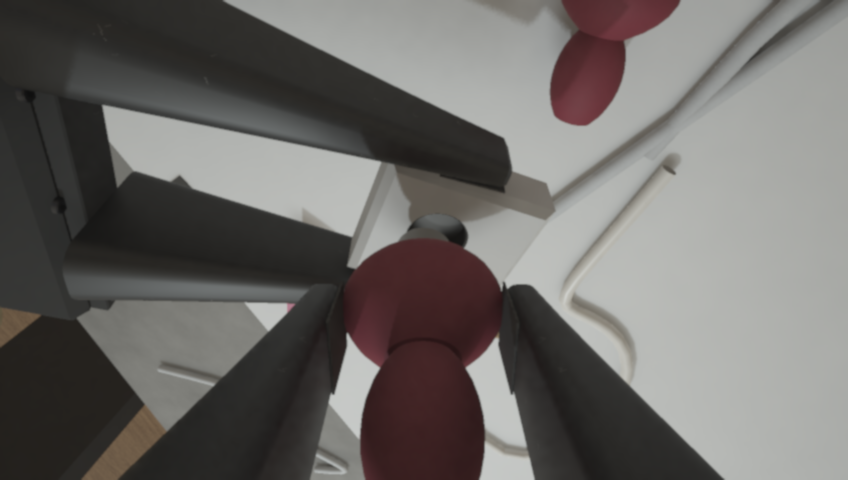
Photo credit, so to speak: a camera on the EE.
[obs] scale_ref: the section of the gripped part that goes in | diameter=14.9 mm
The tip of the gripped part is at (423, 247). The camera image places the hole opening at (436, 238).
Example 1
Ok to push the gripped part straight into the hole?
Not yet. Shift the gripped part 3.9 mm right and 2.5 mm away from the camera. Then guide it straight in.
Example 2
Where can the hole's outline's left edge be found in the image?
(407, 238)
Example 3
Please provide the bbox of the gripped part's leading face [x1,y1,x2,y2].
[397, 227, 449, 265]
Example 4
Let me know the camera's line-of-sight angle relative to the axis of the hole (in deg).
42°
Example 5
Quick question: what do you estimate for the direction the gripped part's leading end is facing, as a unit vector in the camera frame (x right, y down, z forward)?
[-0.01, -0.68, 0.73]
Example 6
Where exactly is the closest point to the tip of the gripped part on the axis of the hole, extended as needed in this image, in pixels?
(437, 253)
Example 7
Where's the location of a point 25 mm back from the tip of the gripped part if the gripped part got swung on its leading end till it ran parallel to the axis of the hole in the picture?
(423, 320)
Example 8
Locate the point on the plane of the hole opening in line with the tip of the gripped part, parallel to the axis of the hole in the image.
(423, 231)
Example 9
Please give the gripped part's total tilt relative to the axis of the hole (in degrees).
0°
